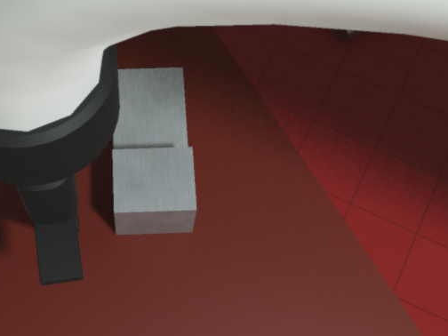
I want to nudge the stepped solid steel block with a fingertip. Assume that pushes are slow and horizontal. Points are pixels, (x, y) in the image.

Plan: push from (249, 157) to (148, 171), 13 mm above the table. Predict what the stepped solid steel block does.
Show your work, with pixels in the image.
In the image, it goes mostly left.
The center of mass is at (152, 169).
The push's line passes through the center of mass.
Pushing left, through the center of mass, slides it with almost no turn.
Answer: It slides along with almost no turn.
